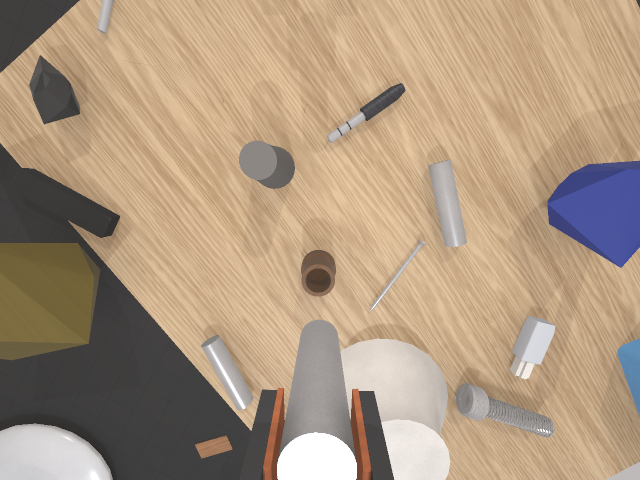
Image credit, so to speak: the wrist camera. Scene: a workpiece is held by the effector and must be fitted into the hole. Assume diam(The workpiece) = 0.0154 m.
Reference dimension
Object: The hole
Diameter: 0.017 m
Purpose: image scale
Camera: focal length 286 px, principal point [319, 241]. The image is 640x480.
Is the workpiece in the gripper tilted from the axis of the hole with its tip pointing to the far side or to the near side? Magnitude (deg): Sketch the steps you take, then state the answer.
Tip at [319, 338]
50 mm back along its center line: [317, 427]
If it were straight, that would be at [318, 448]
The difference has a component of 19.6 px to the near side
At about 3.72 px/mm, that's 19.6 / 3.72 = 5.3 mm
Its tail end leans asin(5.3 / 50) = 6° that way, so its tip points to the far side
Answer: 6° to the far side
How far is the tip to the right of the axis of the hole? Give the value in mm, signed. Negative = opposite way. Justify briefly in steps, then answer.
Tip at [319, 338], hole at [318, 280]
Gap along the axis ≈ 76.2 mm
Pushed straight in, it lands at [319, 279]
Its miss has a component of 1.8 px right
Scale that way ≈ 1.5 px/mm
Offset = 1.8 / 1.5 = 1.2 mm
Answer: 1.2
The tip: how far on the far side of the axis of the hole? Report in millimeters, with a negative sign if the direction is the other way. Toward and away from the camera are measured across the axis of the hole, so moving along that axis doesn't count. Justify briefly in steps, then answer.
Tip at [319, 338], hole at [318, 280]
Gap along the axis ≈ 76.2 mm
Pushed straight in, it lands at [319, 279]
Its miss has a component of 1.3 px to the near side
Scale that way ≈ 1.44 px/mm
Offset = 1.3 / 1.44 = 0.9 mm
Answer: -0.9
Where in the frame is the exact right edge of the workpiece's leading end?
[338, 338]
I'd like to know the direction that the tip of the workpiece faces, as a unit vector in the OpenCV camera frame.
[0.01, -0.08, 1.00]
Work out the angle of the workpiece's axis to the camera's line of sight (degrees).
23
